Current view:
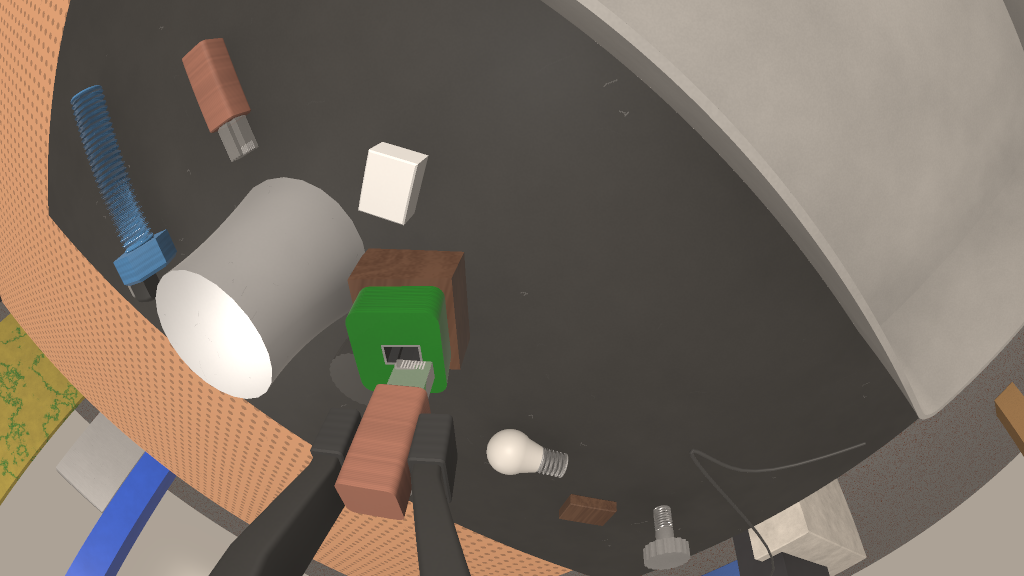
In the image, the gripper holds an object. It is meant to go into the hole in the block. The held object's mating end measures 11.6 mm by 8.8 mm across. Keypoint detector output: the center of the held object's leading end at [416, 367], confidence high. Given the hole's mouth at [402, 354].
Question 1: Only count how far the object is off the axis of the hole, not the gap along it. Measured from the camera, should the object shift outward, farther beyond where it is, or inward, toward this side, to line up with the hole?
Outward
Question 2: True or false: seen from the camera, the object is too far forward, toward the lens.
True
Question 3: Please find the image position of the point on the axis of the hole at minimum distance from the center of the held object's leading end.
[396, 373]
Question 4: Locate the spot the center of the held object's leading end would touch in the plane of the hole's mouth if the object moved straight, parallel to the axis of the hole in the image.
[420, 348]
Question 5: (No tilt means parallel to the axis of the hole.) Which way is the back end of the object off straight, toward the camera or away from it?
Away from the camera, by 2°.
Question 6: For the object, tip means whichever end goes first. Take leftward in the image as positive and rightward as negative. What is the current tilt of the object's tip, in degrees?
-5°
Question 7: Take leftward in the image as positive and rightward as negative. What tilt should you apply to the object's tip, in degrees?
5°
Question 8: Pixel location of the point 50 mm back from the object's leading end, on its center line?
[370, 501]
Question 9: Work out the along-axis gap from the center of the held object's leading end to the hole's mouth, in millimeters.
10 mm
